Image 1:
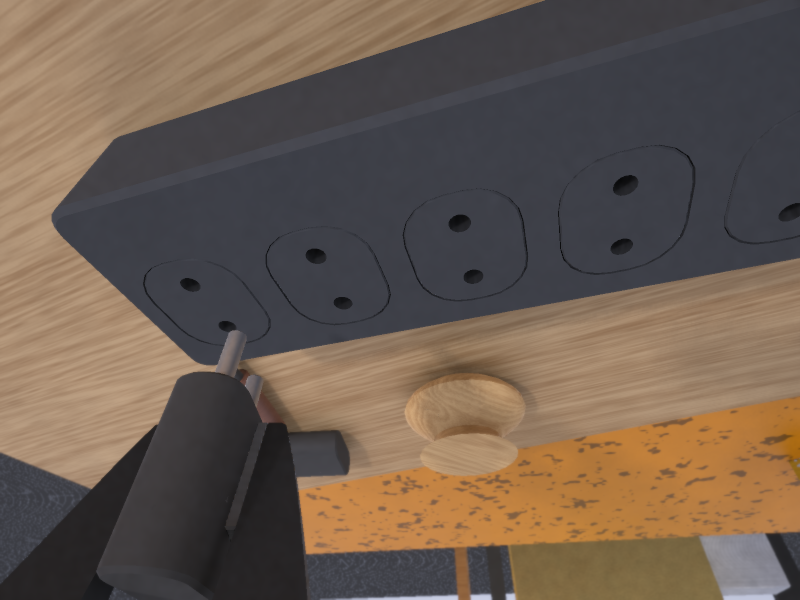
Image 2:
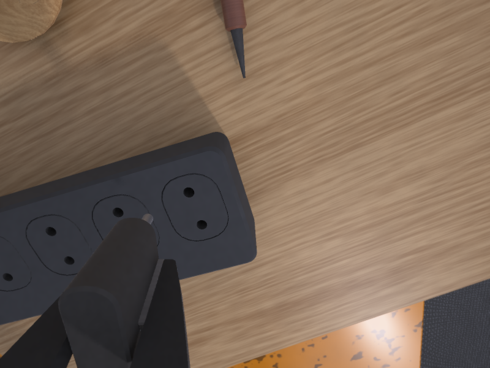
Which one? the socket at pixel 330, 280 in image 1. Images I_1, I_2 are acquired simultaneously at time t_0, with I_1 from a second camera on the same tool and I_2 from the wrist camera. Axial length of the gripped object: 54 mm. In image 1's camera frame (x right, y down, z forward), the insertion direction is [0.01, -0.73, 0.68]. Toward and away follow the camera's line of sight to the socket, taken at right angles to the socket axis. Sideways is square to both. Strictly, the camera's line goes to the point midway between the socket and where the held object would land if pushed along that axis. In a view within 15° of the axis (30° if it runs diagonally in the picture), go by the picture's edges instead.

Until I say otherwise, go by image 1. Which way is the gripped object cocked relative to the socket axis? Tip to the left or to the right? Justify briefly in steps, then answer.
Tip at (247, 357)
50 mm back along its center line: (179, 576)
If it were straight, that would be at (186, 577)
The difference has a component of 7.7 px to the left
At about 5.68 px/mm, that's 7.7 / 5.68 = 1.4 mm
Its rear end leans asin(1.4 / 50) = 2° that way, so its tip points to the right
Answer: Right
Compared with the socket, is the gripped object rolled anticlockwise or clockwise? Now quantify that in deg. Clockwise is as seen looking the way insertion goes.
Clockwise, 17°
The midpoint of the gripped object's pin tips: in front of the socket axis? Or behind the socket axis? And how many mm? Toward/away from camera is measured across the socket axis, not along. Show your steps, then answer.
Image 1: tip at (247, 357), socket at (330, 280)
Image 2: tip at (151, 236), socket at (126, 228)
Let g be the gap along the axis, d the offset away from image 1's camera, and s the offset to the right in image 1
s ≈ -16.8 mm
In image 1 it looks 22.9 mm out along the axis: 0.71 g + 0.7 d + 0.06 s = 22.9
In image 2 it looks -2.5 mm out along the axis: 0.6 g - 0.75 d + 0.29 s = -2.5
Solving: g = 20.6 mm, d = 13.3 mm
Answer: Behind, 13.3 mm
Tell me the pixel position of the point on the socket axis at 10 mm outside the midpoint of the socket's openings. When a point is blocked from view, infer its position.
(326, 307)
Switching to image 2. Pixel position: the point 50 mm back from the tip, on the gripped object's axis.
(102, 333)
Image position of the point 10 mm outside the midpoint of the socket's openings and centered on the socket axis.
(118, 238)
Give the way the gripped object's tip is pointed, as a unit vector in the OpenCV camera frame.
[-0.03, -0.37, 0.93]
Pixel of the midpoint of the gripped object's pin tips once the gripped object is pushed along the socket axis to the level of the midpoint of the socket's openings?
(163, 214)
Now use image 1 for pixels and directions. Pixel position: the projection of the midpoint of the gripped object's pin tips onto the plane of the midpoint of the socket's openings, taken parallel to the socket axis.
(263, 299)
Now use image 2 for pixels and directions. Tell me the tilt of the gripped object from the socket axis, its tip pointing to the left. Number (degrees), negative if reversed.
1
